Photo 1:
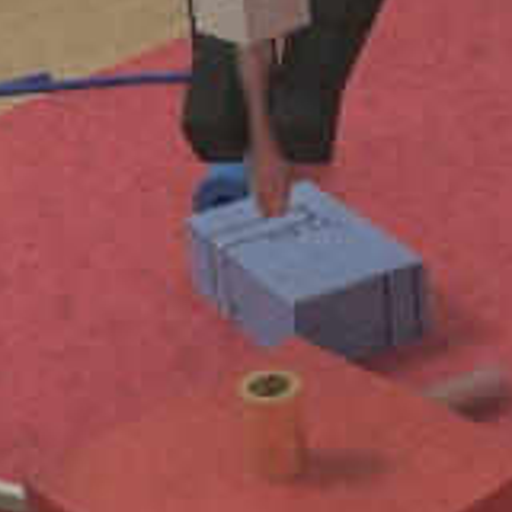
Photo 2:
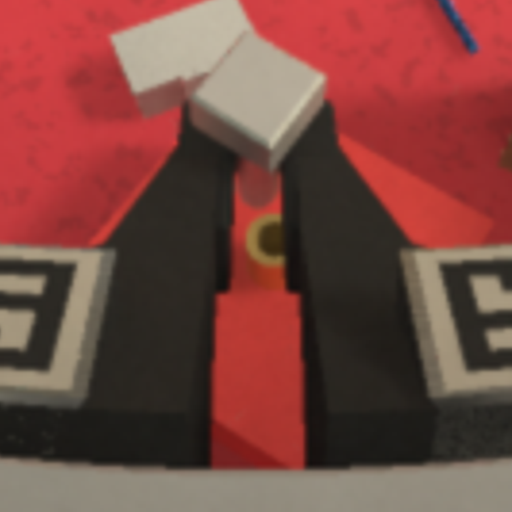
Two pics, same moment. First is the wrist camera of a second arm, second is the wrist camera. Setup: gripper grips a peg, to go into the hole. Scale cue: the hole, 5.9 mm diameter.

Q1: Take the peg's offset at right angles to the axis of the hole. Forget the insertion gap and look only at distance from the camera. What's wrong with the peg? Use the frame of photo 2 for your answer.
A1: Too close to the camera.
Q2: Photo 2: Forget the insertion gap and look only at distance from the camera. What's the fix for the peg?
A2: Move it away from the camera.
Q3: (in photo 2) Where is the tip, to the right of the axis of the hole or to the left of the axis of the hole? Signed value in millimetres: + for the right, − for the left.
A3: -3
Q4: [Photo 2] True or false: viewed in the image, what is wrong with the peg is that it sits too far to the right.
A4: False
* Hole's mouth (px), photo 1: (269,385)
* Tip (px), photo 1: (273,212)
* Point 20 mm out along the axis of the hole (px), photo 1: (255,260)
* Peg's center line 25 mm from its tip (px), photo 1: (254,33)
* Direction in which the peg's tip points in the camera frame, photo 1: [0.08, 0.85, 0.52]
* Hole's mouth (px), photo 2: (275,239)
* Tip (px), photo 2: (257,196)
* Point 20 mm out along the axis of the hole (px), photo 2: (277,195)
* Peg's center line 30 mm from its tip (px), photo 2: (257,98)
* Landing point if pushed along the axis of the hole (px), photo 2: (257,254)
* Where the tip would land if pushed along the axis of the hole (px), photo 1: (292,377)
